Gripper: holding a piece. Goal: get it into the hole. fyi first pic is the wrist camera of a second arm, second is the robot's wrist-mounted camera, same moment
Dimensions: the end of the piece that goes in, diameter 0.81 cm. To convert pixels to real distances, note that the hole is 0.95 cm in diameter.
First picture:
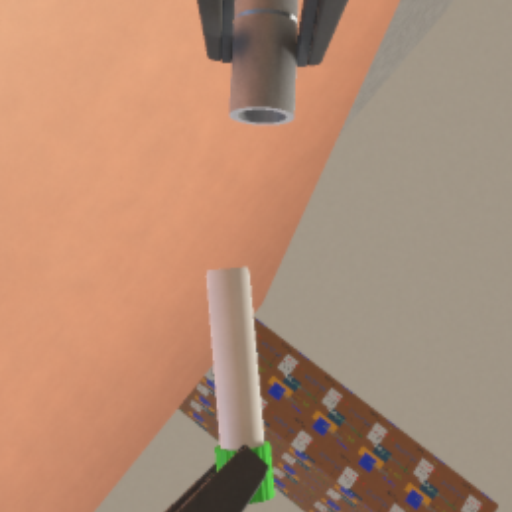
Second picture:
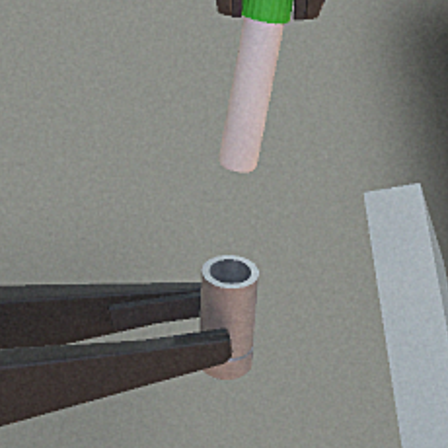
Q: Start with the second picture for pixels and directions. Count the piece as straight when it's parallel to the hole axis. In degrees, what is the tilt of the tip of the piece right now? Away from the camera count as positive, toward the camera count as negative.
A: -8°

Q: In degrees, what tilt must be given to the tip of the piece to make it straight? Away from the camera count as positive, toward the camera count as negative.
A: +8°

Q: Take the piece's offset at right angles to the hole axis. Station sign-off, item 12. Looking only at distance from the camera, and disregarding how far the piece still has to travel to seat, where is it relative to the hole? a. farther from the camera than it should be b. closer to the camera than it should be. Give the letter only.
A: b

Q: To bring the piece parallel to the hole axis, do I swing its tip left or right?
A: right

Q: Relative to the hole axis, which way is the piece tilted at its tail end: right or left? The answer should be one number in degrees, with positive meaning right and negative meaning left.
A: 7
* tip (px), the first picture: x=227, y=268
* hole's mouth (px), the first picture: x=261, y=116
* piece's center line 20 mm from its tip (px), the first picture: x=236, y=378
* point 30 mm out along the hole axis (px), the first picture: x=255, y=270
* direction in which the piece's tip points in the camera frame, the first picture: [-0.08, -0.99, 0.15]
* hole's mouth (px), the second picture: x=230, y=271
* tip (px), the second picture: x=237, y=165
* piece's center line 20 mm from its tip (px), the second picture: x=254, y=74
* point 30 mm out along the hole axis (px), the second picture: x=237, y=153
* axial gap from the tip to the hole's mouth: 29.9 mm
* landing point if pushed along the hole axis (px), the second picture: x=230, y=285
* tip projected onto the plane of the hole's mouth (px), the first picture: x=234, y=114
